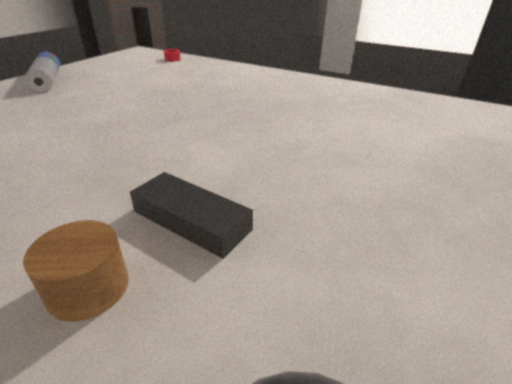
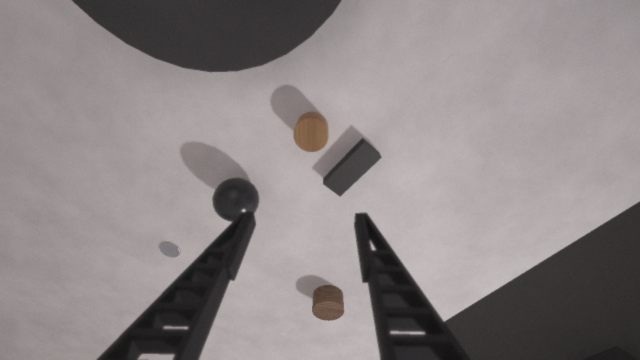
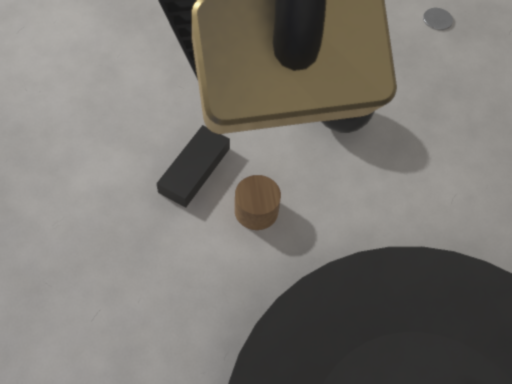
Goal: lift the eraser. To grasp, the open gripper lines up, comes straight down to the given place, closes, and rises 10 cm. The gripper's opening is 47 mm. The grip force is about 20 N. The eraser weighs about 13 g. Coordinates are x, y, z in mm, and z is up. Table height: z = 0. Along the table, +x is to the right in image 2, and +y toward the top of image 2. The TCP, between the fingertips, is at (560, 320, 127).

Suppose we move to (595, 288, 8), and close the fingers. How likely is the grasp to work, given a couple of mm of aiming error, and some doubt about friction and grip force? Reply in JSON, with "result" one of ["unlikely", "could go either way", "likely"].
{"result": "likely"}

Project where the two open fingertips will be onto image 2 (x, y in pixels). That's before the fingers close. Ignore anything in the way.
(327, 168) and (376, 168)

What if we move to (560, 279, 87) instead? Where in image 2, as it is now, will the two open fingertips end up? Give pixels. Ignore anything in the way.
(277, 230) and (344, 231)

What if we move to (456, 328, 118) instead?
(51, 191) and (143, 192)
